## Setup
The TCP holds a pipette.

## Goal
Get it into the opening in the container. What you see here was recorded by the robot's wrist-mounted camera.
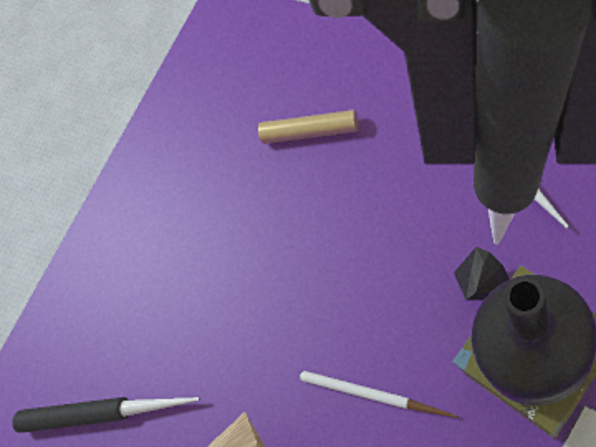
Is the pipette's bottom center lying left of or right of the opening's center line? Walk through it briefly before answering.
Bottom at [496, 241], opening at [524, 296]
Gap along the axis ≈ 73.6 mm
Pushed straight in, it lands at [513, 298]
Its miss has a component of 10.9 px left
Scale that way ≈ 2.44 px/mm
Offset = 10.9 / 2.44 = 4.5 mm
Final answer: left
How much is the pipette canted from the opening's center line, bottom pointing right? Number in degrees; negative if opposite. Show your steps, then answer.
Bottom at [496, 241]
50 mm back along its center line: [505, 186]
If it were straight, that would be at [477, 174]
The difference has a component of 28.2 px right
At about 4.17 px/mm, that's 28.2 / 4.17 = 6.8 mm
Its top leans asin(6.8 / 50) = 8° that way, so its bottom points left
Final answer: -8
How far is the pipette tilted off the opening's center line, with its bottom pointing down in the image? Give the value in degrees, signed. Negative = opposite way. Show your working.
Bottom at [496, 241]
50 mm back along its center line: [505, 186]
If it were straight, that would be at [477, 174]
The difference has a component of 11.9 px down in the image
At about 3.85 px/mm, that's 11.9 / 3.85 = 3.1 mm
Its top leans asin(3.1 / 50) = 4° that way, so its bottom points up in the image
Final answer: -4
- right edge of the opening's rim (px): [539, 295]
